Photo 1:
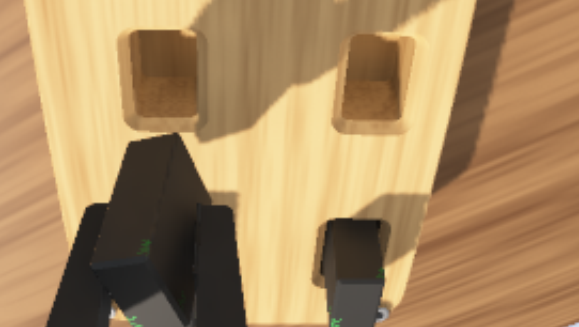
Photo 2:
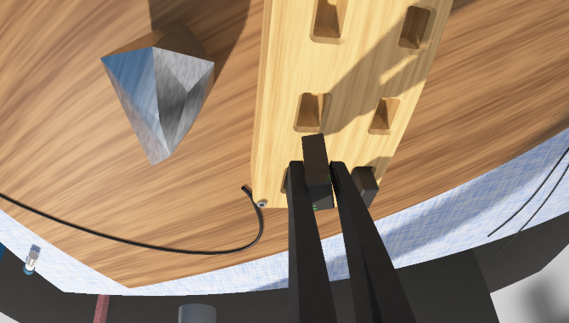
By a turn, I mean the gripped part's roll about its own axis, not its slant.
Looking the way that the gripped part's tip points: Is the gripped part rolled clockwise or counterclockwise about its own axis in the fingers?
Counterclockwise
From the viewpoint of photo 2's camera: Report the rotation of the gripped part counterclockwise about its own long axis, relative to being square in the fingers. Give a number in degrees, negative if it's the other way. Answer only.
19.8
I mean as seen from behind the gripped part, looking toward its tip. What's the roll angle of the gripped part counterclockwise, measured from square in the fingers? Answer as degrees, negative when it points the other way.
19.8
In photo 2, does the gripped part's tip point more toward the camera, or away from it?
Away
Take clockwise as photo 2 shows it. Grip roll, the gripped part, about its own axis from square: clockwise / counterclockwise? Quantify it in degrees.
Counterclockwise, 19.8 deg
